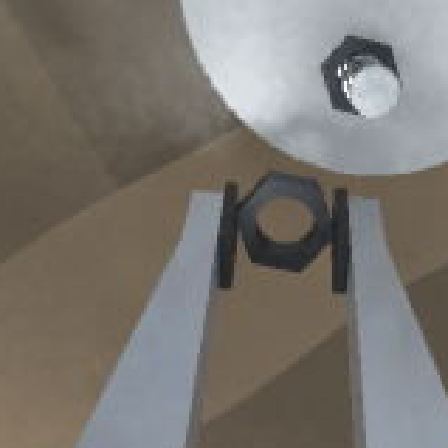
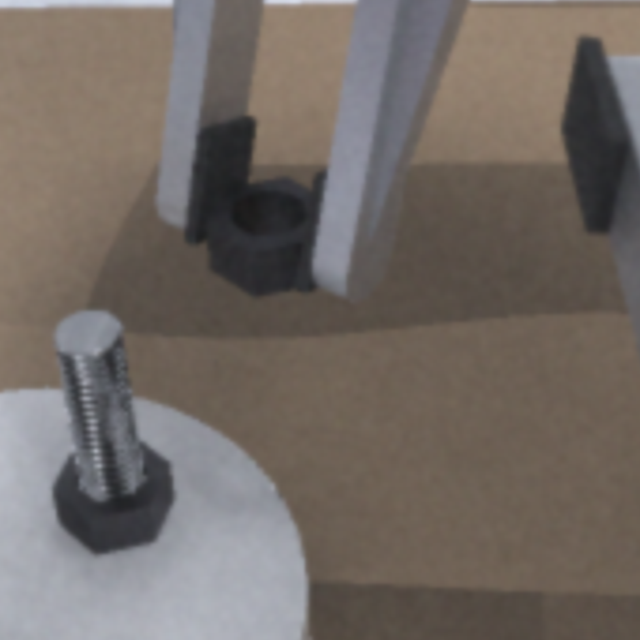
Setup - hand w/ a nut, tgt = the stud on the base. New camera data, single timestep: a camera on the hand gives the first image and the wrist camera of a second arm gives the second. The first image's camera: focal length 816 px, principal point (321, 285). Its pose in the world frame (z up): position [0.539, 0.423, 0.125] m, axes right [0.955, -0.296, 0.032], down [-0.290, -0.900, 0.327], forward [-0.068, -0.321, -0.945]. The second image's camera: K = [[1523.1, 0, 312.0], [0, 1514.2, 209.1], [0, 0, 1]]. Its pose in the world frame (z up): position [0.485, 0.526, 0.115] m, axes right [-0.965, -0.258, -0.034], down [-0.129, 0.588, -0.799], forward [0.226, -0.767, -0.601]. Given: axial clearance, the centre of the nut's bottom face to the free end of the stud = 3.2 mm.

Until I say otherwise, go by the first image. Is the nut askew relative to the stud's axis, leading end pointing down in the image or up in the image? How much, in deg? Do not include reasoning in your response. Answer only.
0°
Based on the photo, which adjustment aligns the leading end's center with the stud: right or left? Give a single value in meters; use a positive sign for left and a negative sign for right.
-0.0135
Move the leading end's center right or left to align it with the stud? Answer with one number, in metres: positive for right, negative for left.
0.0135
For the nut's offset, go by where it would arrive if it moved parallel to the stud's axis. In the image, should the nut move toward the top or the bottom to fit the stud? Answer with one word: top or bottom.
top
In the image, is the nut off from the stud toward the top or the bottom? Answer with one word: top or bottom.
bottom
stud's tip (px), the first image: (374, 91)
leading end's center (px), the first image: (285, 215)
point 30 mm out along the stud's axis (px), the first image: (399, 118)
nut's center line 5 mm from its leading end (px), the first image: (285, 223)
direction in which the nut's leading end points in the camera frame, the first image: [-0.03, -0.33, 0.94]
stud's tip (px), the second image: (87, 331)
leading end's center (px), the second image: (272, 259)
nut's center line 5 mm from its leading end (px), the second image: (270, 225)
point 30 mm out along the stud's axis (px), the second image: (51, 111)
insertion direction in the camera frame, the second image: [0.03, 0.80, 0.60]
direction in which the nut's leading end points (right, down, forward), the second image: [0.03, 0.80, 0.60]
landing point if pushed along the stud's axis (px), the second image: (273, 280)
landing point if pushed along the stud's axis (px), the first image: (285, 210)
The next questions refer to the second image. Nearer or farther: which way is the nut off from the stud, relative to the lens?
Farther
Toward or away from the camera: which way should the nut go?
Toward the camera
